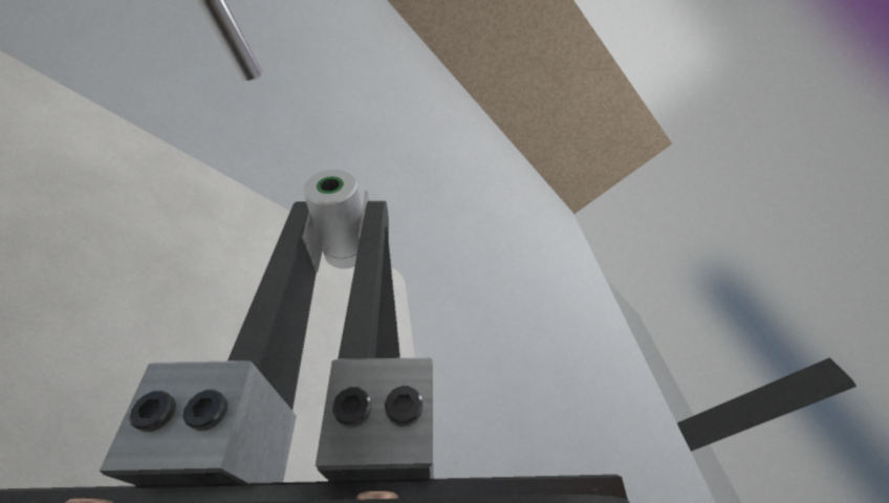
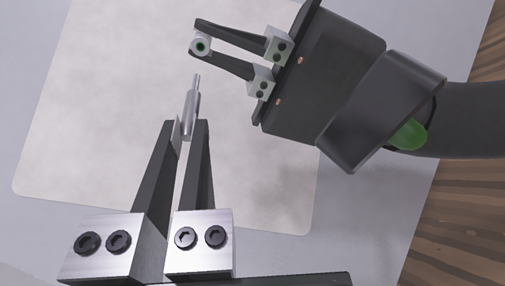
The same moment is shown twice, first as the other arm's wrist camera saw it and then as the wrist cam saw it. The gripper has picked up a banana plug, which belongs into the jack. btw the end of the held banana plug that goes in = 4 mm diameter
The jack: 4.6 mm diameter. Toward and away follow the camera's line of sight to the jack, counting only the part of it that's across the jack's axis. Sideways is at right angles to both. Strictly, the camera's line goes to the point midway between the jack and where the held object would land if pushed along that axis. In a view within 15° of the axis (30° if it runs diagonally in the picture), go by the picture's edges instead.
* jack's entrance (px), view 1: [330, 185]
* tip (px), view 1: [253, 77]
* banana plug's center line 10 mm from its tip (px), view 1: [220, 18]
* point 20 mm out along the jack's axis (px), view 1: [309, 106]
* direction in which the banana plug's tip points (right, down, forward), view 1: [0.15, 0.60, 0.78]
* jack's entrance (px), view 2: [200, 46]
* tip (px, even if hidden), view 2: [197, 75]
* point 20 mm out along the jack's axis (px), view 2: [197, 57]
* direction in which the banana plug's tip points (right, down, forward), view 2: [-0.06, -0.76, 0.65]
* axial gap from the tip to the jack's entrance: 27 mm
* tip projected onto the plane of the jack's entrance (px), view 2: [201, 59]
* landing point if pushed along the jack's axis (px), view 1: [294, 192]

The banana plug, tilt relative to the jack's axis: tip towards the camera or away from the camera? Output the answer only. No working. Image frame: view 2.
towards

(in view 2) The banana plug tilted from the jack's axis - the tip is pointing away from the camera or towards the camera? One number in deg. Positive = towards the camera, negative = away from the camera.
9

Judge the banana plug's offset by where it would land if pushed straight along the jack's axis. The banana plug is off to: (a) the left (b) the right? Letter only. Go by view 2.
b

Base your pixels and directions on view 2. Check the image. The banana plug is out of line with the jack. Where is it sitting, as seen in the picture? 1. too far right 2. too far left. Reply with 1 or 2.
1

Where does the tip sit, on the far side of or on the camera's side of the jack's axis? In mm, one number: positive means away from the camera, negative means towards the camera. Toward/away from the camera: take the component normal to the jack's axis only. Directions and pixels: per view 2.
8

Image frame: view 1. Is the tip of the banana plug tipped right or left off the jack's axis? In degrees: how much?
right, 10 degrees

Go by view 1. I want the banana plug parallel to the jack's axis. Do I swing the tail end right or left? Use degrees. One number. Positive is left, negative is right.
-10
